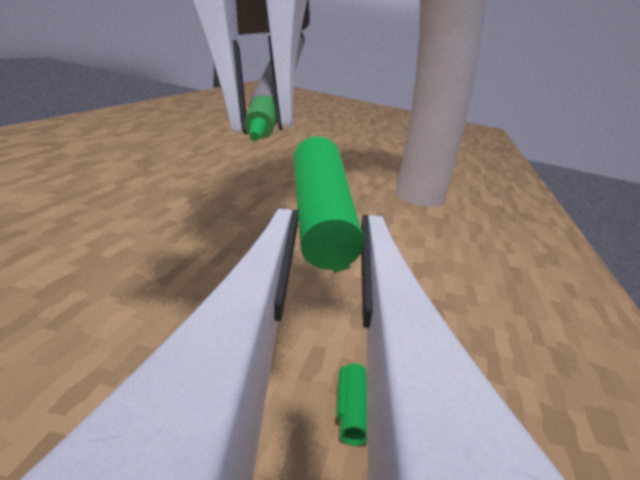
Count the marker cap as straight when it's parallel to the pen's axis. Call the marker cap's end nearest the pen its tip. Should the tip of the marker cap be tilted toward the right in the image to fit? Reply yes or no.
yes
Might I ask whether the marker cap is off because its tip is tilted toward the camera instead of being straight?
No
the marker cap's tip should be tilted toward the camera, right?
yes
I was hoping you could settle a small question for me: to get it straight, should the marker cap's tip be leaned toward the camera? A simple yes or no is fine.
Yes
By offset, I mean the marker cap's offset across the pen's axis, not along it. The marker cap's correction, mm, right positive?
-20.7 mm
